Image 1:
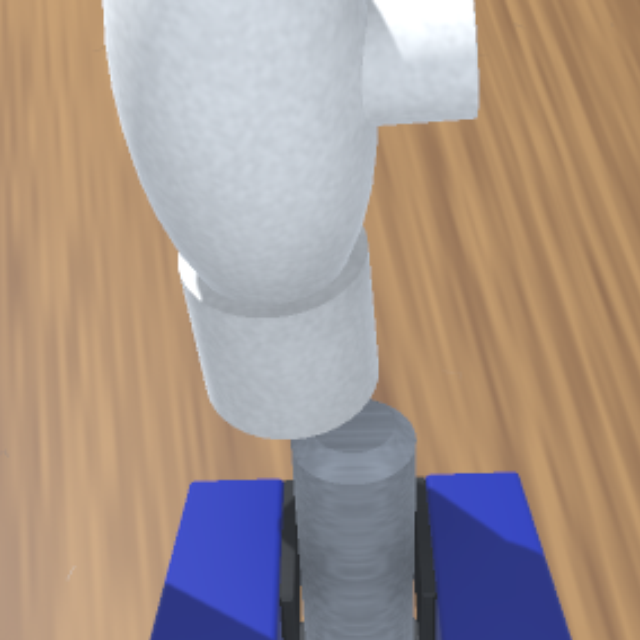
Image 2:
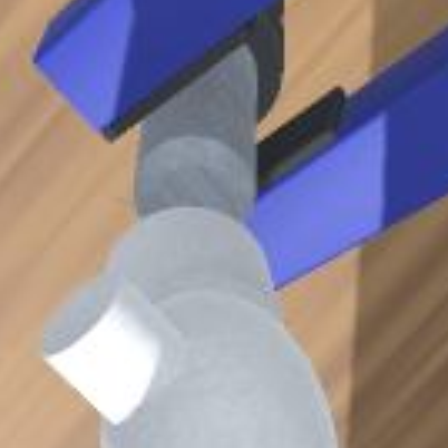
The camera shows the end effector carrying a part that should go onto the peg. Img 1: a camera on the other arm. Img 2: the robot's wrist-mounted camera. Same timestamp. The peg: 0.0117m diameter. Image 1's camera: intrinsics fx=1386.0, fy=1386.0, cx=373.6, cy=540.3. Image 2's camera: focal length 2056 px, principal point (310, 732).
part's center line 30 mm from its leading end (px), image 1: (249, 105)
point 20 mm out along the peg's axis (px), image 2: (187, 299)
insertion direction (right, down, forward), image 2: [-0.02, -0.62, 0.78]
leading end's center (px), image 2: (186, 284)

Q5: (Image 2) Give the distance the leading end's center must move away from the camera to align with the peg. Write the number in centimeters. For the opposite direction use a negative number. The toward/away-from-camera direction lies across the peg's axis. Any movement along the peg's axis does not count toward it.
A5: -0.80

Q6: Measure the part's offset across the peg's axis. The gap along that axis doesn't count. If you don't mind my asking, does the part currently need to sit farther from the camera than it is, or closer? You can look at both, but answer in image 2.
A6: closer
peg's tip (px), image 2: (193, 203)
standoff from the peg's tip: 0.11 cm

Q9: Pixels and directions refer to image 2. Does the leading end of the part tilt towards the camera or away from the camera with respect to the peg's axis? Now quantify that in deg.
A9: away, 2.1°

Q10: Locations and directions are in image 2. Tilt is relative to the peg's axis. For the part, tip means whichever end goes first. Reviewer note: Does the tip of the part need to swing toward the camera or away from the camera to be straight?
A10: The tip needs to swing 2.1° toward the camera.
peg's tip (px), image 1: (353, 424)
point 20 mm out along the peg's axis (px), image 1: (347, 241)
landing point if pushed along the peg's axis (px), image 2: (186, 279)
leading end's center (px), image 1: (292, 376)
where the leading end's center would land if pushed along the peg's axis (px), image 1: (293, 384)
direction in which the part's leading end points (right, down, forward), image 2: [-0.13, -0.60, 0.79]
